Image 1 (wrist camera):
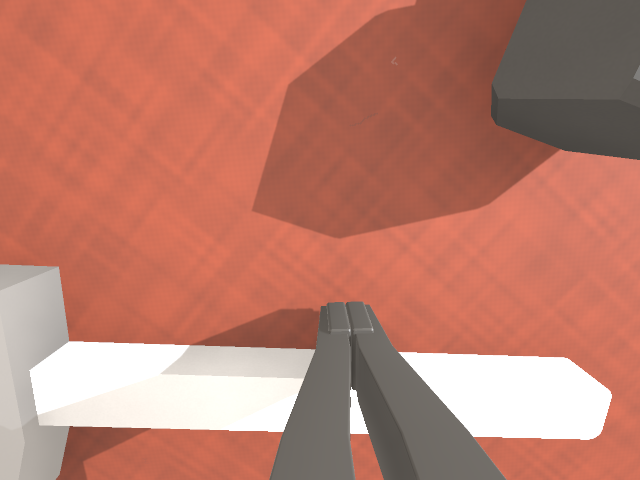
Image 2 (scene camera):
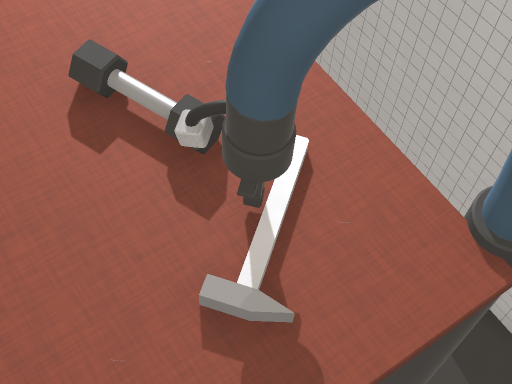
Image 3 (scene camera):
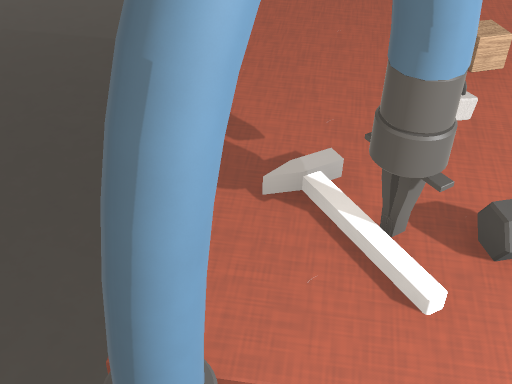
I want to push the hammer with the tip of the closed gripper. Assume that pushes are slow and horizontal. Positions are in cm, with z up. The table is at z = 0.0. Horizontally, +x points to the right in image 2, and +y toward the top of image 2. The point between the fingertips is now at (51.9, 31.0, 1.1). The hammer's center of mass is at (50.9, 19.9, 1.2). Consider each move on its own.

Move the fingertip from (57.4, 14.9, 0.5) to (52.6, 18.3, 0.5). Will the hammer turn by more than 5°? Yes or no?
Yes

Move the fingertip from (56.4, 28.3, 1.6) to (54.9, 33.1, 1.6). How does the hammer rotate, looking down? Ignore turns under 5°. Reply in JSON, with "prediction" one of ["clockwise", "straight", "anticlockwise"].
{"prediction": "anticlockwise"}

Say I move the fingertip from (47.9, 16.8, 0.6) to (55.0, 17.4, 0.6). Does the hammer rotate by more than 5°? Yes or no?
Yes
